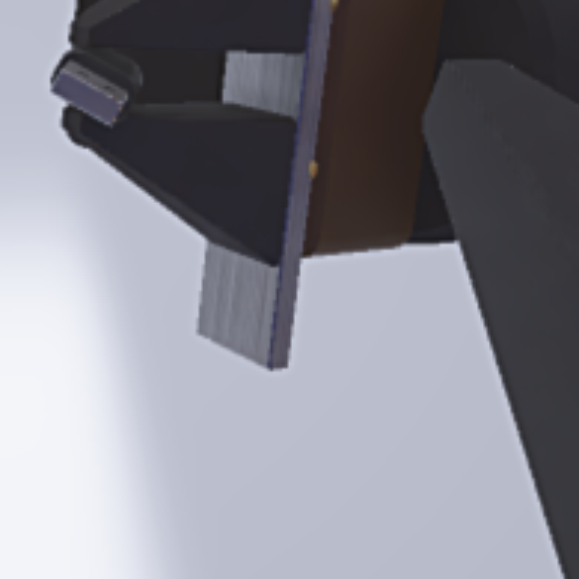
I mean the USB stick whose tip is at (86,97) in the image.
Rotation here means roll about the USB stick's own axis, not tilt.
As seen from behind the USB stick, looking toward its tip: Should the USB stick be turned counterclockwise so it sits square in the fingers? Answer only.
no

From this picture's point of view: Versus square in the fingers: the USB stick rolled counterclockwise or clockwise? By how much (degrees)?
clockwise, 23.7 deg

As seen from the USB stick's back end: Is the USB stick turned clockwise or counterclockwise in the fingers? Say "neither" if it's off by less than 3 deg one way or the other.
counterclockwise

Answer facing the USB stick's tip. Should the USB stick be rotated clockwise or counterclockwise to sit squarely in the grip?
counterclockwise
